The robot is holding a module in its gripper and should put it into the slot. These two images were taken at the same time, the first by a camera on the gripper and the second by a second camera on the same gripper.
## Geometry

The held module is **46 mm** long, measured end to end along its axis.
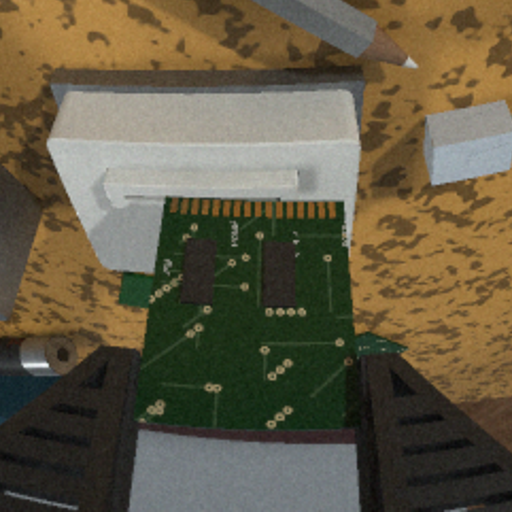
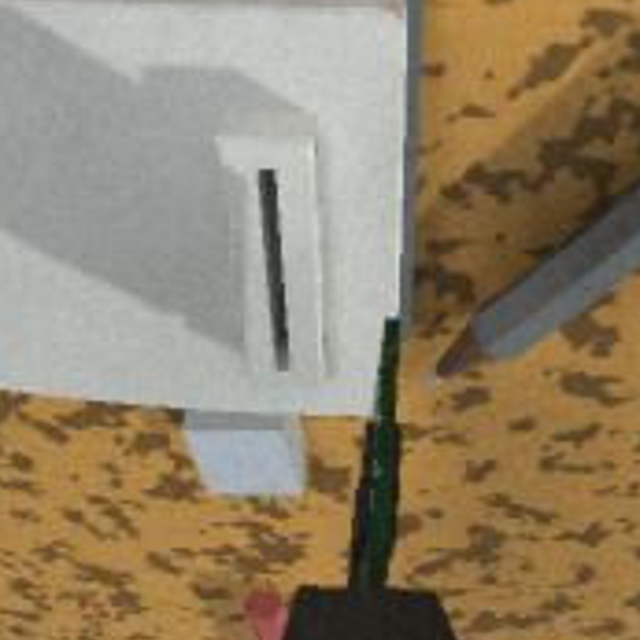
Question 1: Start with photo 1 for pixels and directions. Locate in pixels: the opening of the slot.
[200, 200]
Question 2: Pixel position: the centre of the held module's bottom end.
[254, 202]
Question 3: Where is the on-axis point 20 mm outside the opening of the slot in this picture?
[192, 277]
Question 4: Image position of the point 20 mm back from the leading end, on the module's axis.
[251, 292]
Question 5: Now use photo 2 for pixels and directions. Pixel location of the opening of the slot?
[275, 281]
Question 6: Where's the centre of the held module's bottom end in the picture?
[379, 408]
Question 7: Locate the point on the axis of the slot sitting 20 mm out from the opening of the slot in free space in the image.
[259, 427]
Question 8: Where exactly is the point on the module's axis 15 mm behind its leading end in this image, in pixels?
[371, 519]
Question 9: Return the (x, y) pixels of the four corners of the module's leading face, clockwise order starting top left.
[385, 315], [400, 317], [374, 481], [361, 480]
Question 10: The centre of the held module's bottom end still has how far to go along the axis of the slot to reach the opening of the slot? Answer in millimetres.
8.7 mm
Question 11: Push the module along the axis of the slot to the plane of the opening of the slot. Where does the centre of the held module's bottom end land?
[379, 350]
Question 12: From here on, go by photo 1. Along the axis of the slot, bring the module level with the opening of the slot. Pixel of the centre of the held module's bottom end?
[255, 168]
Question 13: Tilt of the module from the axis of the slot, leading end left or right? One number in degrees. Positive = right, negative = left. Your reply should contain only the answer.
0
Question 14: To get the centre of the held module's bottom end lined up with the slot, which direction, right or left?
left
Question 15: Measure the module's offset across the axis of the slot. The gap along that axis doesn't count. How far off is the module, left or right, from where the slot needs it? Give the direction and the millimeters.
11.0 mm right
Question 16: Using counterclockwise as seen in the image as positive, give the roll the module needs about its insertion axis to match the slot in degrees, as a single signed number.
4
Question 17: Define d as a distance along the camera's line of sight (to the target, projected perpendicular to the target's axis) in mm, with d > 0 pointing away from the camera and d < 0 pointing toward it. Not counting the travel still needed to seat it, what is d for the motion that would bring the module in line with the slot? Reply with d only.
13.2
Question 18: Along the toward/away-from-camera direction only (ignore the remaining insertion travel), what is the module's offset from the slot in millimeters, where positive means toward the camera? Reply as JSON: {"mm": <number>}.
{"mm": 13.2}
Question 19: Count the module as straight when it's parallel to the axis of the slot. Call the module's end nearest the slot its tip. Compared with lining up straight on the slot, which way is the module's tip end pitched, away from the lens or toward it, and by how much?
Toward the lens, 3°
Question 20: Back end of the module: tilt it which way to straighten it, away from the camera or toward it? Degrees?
Toward the camera, 3°
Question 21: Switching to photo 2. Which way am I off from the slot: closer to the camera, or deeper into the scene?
Deeper into the scene.
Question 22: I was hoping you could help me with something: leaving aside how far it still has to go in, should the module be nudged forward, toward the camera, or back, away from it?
forward
